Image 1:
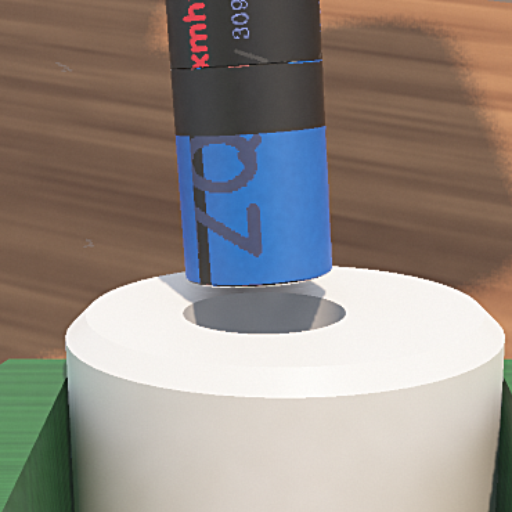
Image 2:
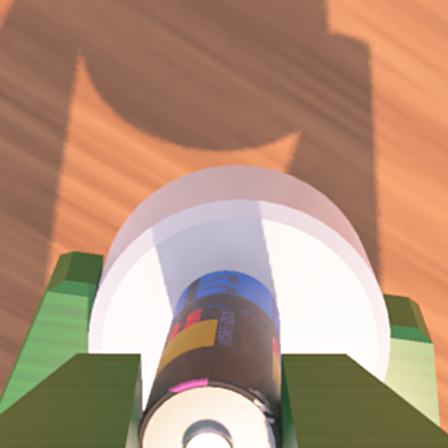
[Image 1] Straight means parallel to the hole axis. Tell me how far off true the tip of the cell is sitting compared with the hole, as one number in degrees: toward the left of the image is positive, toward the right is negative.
-3°
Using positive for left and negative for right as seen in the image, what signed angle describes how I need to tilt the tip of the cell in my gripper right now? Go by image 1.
3°
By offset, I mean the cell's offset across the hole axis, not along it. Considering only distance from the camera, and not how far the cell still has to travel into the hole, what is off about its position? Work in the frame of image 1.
It is too far from the camera
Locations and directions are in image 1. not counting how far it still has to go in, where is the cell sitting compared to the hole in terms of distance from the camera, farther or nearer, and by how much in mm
farther, 6 mm
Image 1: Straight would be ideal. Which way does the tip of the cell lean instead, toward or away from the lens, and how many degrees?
Toward the lens, 4°
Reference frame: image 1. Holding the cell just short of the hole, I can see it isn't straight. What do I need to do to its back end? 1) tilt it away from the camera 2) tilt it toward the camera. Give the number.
2
